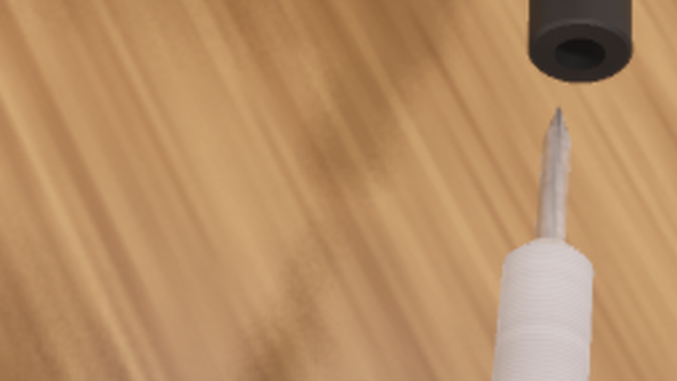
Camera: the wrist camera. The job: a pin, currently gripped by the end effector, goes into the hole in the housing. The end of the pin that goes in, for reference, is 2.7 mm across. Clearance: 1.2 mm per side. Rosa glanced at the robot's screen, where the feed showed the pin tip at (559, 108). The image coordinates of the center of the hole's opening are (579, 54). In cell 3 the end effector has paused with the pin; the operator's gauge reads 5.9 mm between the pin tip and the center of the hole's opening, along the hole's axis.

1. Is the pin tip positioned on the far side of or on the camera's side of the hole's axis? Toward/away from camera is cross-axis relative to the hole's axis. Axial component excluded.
far side
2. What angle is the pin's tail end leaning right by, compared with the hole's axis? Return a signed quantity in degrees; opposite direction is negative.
-2.2
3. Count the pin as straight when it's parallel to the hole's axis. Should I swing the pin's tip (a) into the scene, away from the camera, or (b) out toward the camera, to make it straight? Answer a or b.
b
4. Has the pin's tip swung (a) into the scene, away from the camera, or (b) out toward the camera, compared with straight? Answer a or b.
a
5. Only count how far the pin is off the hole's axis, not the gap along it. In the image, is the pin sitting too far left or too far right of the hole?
Left
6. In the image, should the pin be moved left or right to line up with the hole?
Right
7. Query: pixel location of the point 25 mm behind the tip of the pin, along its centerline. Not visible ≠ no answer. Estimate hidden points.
(543, 335)
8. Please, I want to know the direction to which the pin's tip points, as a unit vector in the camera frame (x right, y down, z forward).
[0.10, -0.69, 0.72]
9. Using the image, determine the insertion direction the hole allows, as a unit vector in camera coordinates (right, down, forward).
[0.05, -0.75, 0.66]
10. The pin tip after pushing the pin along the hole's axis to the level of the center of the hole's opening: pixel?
(559, 60)
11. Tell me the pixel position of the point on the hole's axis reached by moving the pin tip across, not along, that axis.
(579, 102)
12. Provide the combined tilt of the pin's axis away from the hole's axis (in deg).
5.4°
